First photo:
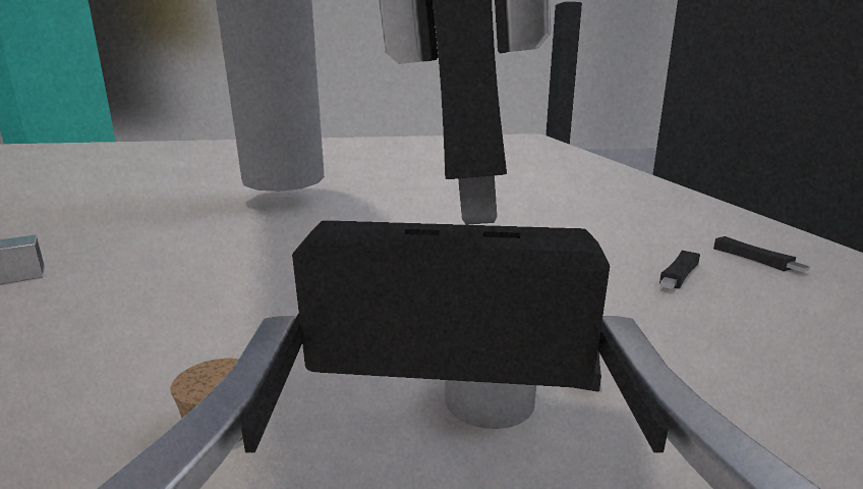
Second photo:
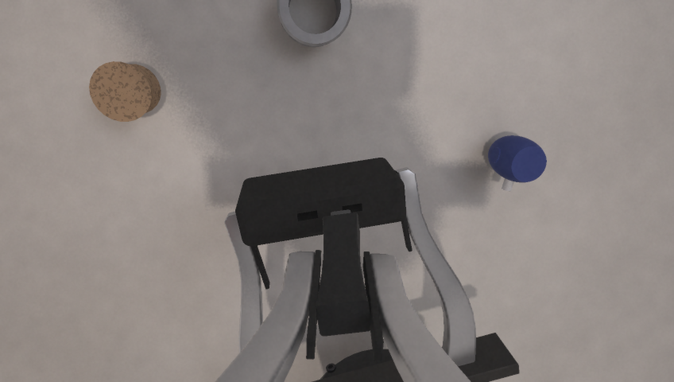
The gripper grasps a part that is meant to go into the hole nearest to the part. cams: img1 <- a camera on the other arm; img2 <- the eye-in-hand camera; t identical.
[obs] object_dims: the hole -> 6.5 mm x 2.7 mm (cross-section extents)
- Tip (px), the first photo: (480, 222)
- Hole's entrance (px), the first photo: (501, 234)
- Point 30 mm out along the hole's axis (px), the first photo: (510, 59)
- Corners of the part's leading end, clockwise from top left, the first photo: (466, 221), (494, 219), (494, 222), (465, 224)
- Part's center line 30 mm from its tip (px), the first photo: (465, 45)
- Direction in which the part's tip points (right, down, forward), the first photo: [0.11, 0.93, 0.34]
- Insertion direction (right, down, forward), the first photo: [0.00, 0.92, 0.39]
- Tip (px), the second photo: (341, 213)
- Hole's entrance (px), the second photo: (352, 208)
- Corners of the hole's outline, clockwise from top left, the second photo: (341, 206), (361, 203), (362, 210), (342, 213)
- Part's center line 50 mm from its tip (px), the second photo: (343, 311)
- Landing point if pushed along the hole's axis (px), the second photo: (340, 210)
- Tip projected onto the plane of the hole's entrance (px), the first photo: (479, 234)
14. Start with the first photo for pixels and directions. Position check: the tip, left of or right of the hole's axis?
Left
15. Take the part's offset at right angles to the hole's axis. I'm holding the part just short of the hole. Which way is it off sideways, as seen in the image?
Left.
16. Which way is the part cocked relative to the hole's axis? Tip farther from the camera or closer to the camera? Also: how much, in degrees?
Closer, 2 degrees
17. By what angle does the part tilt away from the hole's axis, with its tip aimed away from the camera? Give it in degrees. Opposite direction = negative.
-2
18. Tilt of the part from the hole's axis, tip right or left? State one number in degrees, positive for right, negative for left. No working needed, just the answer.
+6
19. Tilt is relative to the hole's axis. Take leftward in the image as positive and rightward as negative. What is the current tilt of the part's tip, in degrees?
-6°
